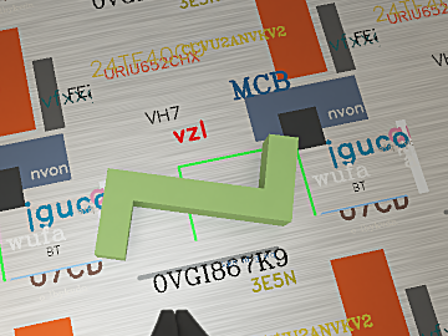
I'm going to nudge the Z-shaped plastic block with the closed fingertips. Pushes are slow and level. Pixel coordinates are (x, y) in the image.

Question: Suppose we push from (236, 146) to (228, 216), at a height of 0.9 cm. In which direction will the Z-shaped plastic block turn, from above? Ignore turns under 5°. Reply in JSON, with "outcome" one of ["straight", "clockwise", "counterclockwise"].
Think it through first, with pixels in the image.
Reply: In the image, it goes mostly down.
The center of mass is at (197, 197).
The push's line passes right of the center of mass.
Pushing down, right of the center of mass, turns it clockwise.
Answer: {"outcome": "clockwise"}
